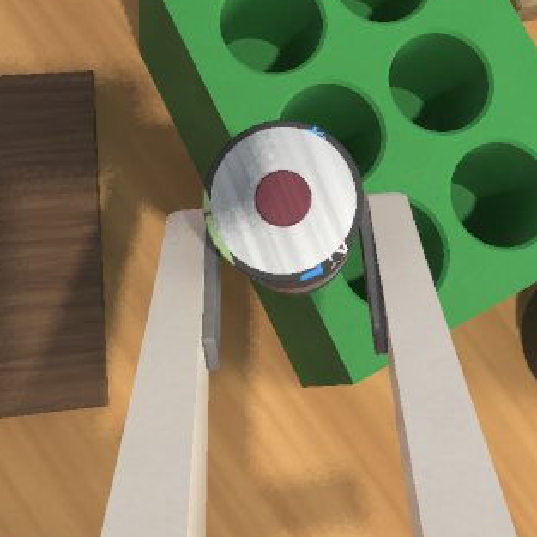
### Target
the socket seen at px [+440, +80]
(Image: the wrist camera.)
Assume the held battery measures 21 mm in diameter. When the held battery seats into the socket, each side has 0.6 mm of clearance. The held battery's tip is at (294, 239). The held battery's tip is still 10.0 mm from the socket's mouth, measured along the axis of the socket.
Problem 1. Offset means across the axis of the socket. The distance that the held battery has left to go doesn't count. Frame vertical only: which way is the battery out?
Toward the bottom
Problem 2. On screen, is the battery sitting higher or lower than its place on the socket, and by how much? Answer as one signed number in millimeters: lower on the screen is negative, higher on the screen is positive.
-35.6 mm
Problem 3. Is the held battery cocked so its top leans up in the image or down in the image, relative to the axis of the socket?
Down
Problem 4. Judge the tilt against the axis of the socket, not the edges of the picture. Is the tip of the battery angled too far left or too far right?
Too far right
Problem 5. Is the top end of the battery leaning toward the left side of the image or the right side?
Left side
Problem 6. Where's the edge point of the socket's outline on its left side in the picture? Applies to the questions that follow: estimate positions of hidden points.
(389, 78)
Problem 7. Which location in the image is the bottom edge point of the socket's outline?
(442, 131)
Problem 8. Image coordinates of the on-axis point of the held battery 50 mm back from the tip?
(287, 213)
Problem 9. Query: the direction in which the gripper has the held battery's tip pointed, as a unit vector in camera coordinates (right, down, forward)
[0.00, 0.27, 0.96]
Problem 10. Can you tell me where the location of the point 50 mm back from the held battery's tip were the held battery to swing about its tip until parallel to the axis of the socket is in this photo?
(339, 194)
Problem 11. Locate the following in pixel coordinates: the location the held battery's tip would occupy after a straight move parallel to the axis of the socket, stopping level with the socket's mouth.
(288, 245)
